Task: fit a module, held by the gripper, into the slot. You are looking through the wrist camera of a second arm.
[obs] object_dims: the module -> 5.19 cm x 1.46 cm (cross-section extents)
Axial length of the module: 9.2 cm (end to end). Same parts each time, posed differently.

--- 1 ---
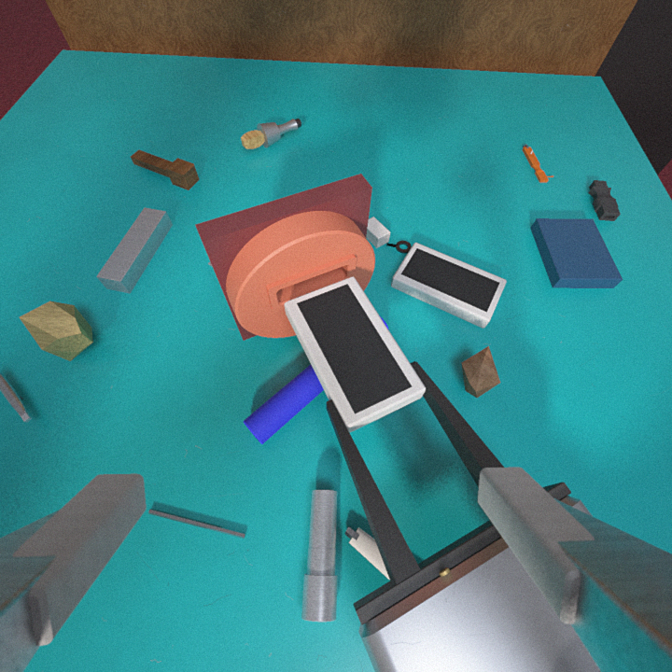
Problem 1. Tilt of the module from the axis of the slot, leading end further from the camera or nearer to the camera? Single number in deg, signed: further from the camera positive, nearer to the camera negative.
0
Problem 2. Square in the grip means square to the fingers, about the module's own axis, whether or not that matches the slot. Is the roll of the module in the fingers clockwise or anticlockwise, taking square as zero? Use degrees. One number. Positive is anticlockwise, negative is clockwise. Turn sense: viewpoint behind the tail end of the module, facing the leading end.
0
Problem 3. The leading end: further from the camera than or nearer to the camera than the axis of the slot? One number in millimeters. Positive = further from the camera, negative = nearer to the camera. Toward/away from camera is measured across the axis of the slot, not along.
0.0
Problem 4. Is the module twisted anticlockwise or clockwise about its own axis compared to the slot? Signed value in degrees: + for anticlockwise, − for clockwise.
0
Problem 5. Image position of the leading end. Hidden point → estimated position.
(319, 294)
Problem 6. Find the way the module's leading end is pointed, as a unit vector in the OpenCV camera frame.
[-0.44, -0.78, 0.44]

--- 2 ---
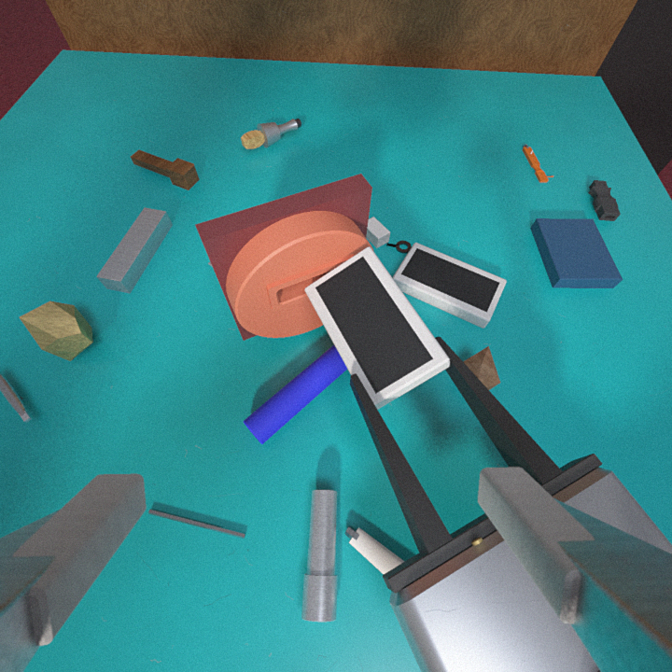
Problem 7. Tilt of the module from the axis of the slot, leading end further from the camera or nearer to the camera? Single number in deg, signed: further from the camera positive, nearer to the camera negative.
0
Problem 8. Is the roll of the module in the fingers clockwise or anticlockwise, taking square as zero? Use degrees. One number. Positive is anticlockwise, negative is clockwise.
22
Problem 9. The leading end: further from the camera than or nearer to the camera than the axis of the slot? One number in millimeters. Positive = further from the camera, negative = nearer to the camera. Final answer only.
-3.9
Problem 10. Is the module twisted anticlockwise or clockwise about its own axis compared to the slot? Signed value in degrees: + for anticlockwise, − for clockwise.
22
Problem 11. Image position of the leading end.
(339, 271)
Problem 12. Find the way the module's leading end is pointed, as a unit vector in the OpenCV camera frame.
[-0.44, -0.78, 0.44]

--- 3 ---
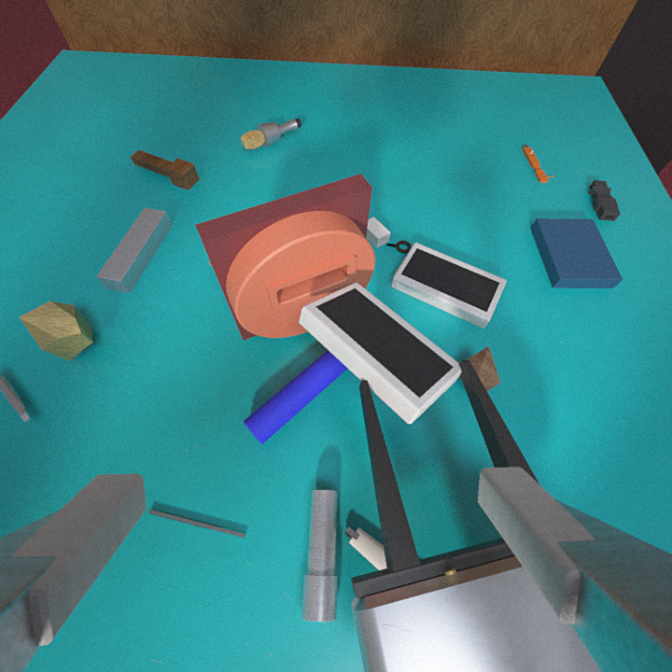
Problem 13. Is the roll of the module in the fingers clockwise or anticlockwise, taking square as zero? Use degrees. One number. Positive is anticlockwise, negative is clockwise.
-18
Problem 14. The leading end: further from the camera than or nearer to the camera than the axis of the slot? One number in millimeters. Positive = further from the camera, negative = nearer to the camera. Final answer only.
-4.0
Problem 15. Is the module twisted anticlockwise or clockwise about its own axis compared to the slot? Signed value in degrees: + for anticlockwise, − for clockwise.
-19
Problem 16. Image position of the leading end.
(328, 300)
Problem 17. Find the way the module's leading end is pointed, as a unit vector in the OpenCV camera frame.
[-0.69, -0.62, 0.37]

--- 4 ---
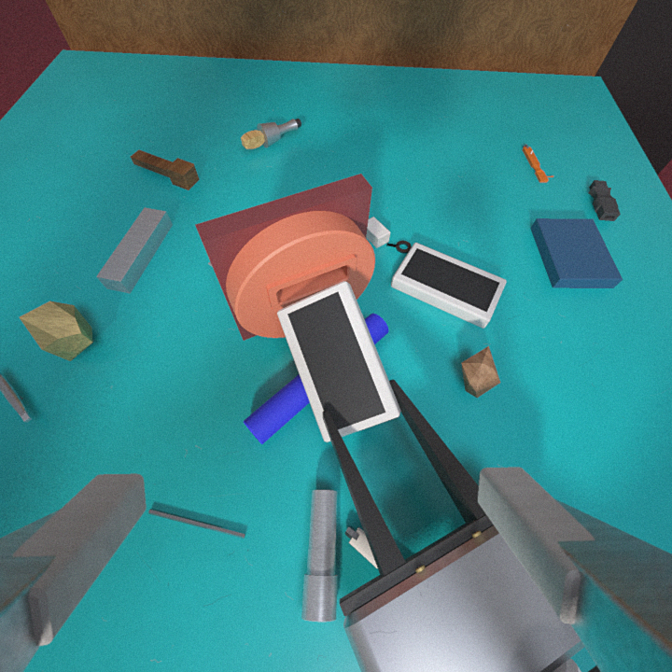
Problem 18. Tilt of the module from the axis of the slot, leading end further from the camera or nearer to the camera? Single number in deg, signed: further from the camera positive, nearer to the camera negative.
-19
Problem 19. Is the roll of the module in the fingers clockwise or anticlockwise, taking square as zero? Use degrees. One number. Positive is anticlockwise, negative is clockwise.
25
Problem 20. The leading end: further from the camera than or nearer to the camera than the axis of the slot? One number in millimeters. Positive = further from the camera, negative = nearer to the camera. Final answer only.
-2.9
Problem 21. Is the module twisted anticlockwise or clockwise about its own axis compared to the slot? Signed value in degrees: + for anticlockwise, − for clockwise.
25
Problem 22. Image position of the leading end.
(313, 297)
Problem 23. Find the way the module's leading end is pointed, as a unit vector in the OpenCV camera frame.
[-0.36, -0.92, 0.13]

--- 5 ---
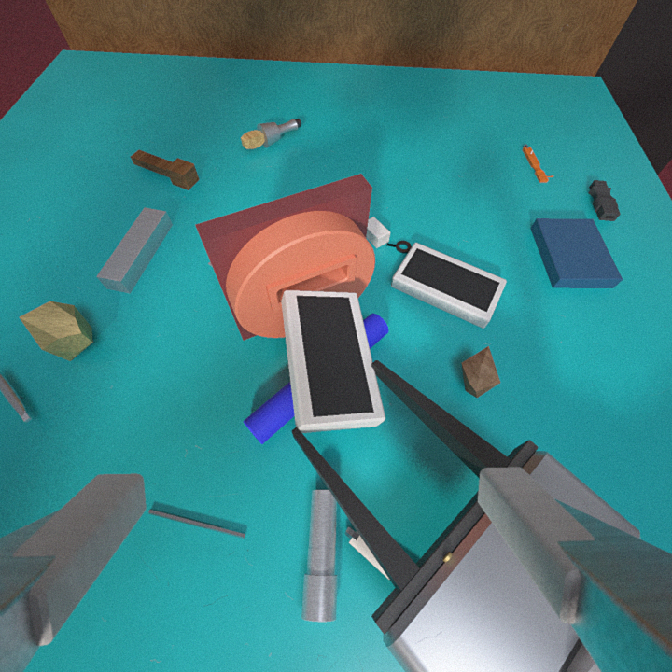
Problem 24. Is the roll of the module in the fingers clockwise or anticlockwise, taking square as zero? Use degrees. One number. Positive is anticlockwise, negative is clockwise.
-14
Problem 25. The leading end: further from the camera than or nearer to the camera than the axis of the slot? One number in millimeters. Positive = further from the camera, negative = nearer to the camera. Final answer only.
4.5
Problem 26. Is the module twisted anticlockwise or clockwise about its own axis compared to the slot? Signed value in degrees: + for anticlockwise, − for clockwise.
-15
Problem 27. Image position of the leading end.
(319, 296)
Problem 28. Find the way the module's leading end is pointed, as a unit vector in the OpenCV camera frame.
[-0.16, -0.87, 0.46]
